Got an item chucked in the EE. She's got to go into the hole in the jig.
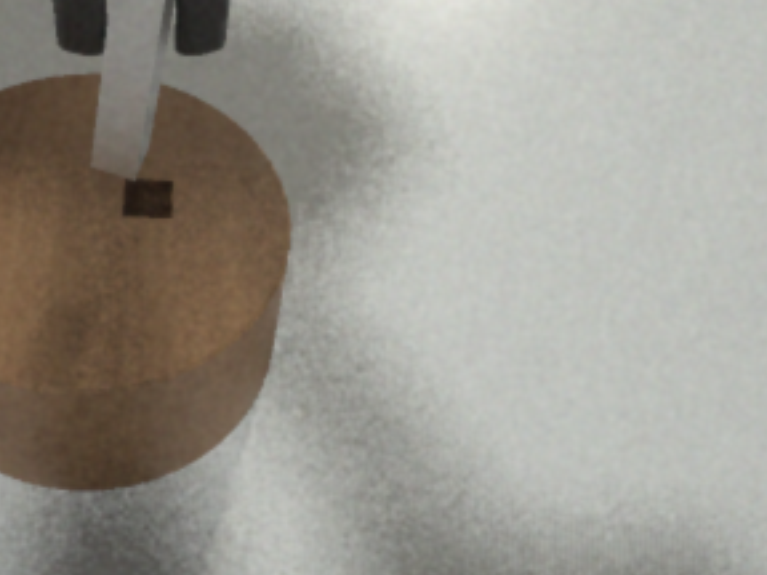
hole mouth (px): [147, 197]
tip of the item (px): [119, 157]
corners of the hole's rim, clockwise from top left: [124, 178], [172, 180], [171, 217], [122, 215]
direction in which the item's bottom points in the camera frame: [-0.10, 0.62, 0.78]
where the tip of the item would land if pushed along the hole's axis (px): [120, 208]
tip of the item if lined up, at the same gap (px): [148, 147]

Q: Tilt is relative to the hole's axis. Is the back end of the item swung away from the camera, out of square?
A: No

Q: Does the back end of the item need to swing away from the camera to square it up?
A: Yes

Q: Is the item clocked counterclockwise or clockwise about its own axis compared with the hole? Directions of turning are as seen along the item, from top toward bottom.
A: clockwise

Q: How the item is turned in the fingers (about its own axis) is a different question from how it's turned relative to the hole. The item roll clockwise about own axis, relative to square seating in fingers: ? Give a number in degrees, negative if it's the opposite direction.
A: 18.4

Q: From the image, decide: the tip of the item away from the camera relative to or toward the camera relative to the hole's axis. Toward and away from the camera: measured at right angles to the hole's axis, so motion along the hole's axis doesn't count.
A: toward

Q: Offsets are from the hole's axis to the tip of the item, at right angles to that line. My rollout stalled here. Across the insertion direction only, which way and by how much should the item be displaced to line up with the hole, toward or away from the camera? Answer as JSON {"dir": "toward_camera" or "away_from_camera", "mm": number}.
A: {"dir": "away_from_camera", "mm": 2.2}

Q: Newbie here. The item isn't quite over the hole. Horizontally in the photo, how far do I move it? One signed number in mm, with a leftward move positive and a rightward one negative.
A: -4.4 mm
